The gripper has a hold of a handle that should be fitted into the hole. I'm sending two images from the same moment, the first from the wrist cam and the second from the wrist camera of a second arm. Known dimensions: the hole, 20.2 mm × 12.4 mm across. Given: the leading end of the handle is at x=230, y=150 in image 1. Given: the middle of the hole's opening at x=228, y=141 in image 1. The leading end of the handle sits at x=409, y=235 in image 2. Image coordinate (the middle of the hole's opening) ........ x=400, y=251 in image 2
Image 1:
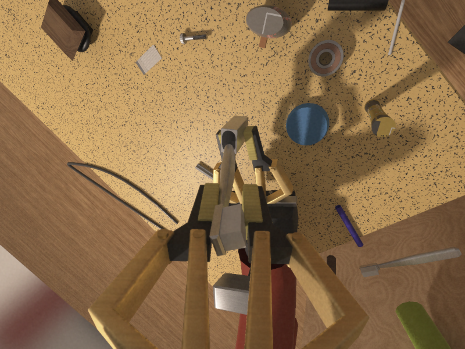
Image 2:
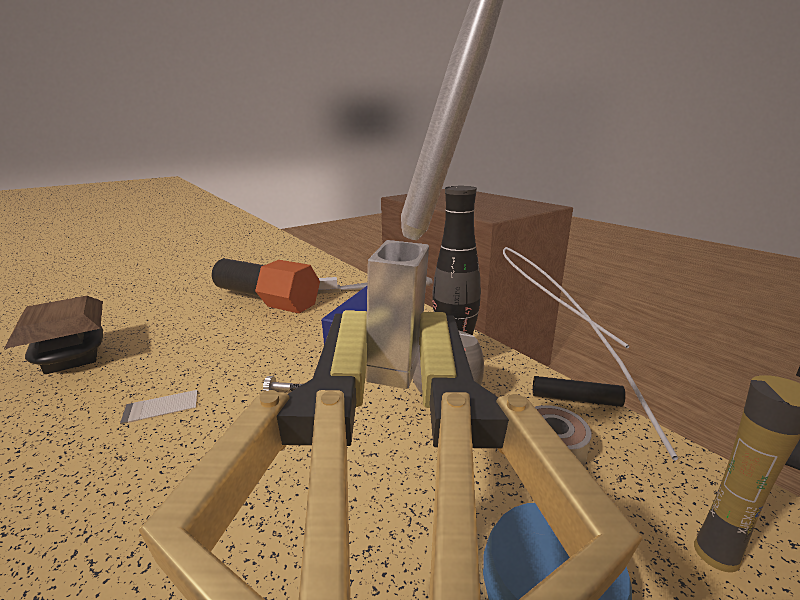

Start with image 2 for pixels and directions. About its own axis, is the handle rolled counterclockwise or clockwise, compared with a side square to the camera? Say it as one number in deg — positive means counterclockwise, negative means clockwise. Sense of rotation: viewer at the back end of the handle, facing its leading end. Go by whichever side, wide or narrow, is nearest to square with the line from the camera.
10

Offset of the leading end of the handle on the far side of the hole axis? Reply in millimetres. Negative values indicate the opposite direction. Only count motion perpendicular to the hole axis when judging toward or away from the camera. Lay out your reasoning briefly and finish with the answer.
Image 2: leading end at x=409, y=235, hole at x=400, y=251
Image 1: leading end at x=230, y=150, hole at x=228, y=141
Let g be the gap along the axis, d the offset away from image 2's camera, and s the offset to the right in image 2
s ≈ 2.5 mm
In image 2 it looks 4.8 mm out along the axis: 0.96 g + 0.3 d = 4.8
In image 1 it looks 5.3 mm out along the axis: 0.45 g - 0.61 d - 0.65 s = 5.3
Solving: g = 6.9 mm, d = -6.2 mm
So: -6.2

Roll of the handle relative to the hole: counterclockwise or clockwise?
Counterclockwise

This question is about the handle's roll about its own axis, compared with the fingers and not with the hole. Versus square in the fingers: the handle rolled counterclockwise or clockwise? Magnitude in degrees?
Counterclockwise, 17°

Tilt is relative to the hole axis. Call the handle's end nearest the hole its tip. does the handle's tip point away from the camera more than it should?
no

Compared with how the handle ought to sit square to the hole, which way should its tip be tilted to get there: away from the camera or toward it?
Away from the camera

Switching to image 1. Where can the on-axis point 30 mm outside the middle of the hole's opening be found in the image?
x=217, y=155

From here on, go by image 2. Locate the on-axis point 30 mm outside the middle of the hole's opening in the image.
x=405, y=149

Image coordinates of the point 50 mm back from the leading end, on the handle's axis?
x=471, y=46

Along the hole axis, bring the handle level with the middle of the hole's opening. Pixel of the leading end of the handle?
x=408, y=257

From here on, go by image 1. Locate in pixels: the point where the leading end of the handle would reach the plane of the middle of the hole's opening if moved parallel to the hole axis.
x=232, y=147

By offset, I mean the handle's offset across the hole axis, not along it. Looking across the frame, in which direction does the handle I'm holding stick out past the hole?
To the right.

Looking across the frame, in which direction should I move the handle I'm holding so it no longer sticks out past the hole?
To the left.
